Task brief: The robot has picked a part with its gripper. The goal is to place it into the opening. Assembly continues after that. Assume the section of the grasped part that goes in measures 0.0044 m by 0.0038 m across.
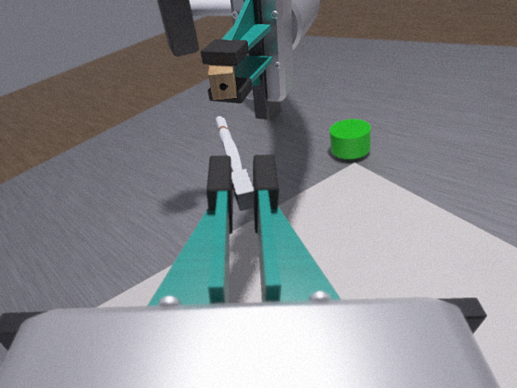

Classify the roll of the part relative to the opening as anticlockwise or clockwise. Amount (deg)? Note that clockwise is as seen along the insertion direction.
Hard to tell from this view: probably between 22° clockwise and 10° anticlockwise. I'd look again from closer, or from another side.

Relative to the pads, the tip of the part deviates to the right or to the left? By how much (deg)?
left, 11°

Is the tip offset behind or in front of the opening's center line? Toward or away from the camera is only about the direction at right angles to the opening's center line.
behind

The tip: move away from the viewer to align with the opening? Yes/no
no

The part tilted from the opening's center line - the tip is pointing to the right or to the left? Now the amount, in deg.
left, 11°

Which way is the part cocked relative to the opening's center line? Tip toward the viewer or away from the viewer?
away

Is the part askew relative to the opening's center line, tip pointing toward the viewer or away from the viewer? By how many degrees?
away, 3°

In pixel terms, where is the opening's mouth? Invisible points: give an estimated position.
(223, 86)

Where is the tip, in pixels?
(219, 119)

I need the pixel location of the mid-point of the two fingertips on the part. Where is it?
(242, 177)

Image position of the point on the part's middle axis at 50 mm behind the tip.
(239, 180)

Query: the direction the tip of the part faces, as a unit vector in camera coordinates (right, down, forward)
[-0.23, -0.61, 0.76]

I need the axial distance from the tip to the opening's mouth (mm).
34.7 mm

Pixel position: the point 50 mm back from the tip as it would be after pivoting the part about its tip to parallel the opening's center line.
(214, 185)

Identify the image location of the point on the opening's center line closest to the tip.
(221, 117)

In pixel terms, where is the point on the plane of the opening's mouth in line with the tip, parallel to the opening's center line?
(221, 88)
